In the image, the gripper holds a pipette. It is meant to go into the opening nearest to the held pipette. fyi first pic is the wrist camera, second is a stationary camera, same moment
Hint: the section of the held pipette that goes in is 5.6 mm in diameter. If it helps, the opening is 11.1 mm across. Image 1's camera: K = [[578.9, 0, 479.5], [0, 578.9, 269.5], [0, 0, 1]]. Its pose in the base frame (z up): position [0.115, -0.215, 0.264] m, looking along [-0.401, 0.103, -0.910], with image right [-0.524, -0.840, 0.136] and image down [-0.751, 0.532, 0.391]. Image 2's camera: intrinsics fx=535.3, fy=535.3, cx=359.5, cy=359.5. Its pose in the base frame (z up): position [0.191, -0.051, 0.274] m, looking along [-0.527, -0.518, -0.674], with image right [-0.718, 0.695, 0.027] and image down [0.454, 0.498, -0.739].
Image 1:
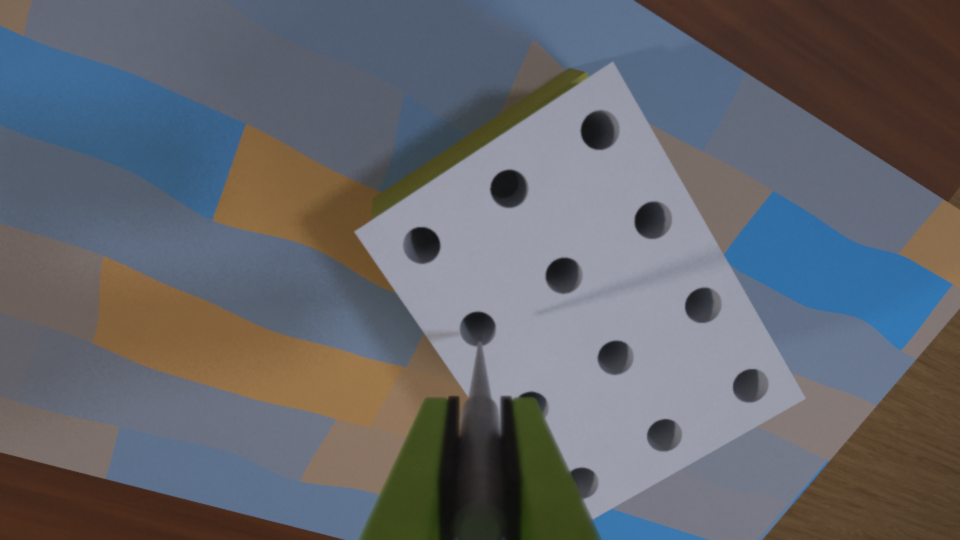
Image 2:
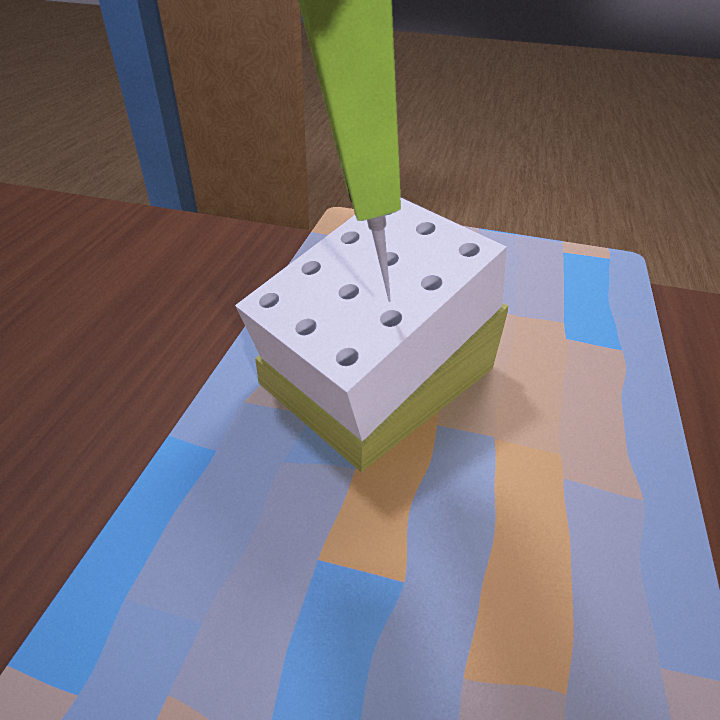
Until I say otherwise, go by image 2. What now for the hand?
It's lined up and straight, so slide it straight in.

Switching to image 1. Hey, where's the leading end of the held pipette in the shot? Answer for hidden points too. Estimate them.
(480, 343)

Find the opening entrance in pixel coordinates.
(477, 329)

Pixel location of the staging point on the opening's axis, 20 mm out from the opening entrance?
(477, 350)

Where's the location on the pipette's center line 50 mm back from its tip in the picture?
(480, 422)

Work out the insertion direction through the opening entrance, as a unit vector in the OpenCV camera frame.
[0.00, -0.19, 0.98]

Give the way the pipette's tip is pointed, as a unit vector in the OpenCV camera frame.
[0.00, -0.19, 0.98]

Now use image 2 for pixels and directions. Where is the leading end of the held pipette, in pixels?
(389, 301)

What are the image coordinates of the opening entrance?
(391, 318)

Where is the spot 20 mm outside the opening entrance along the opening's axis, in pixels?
(386, 289)

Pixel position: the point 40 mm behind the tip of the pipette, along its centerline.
(378, 235)

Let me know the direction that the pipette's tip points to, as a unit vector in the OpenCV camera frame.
[0.15, 0.60, 0.78]

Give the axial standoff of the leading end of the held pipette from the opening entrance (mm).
11.5 mm

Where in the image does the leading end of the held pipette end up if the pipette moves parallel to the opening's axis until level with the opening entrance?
(392, 317)

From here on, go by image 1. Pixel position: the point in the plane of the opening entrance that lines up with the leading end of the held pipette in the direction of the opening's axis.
(480, 331)
